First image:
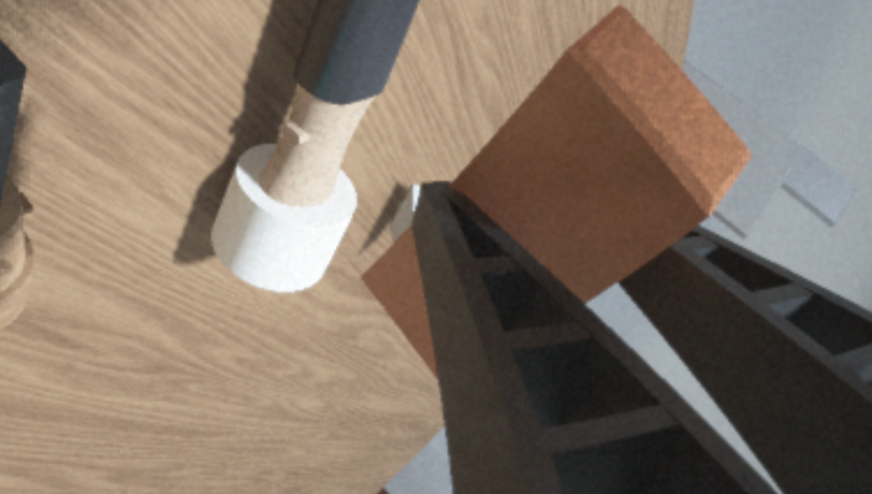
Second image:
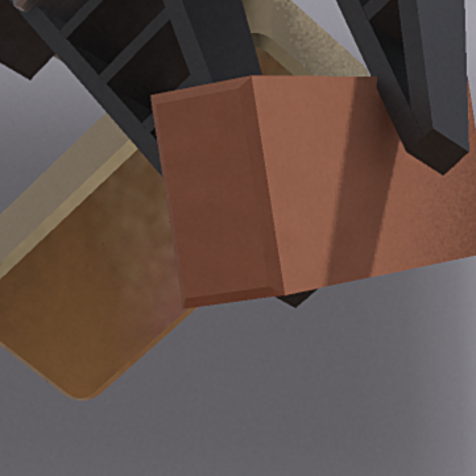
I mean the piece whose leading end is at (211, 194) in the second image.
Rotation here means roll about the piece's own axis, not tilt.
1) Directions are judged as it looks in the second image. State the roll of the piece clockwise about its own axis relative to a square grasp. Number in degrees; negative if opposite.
31
